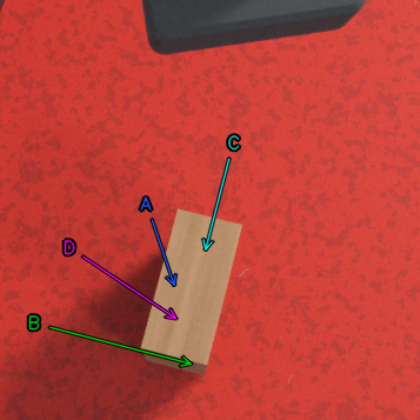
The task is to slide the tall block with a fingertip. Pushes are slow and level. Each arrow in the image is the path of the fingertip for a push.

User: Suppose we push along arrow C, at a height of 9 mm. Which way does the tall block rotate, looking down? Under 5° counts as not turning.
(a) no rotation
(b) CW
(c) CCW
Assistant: a
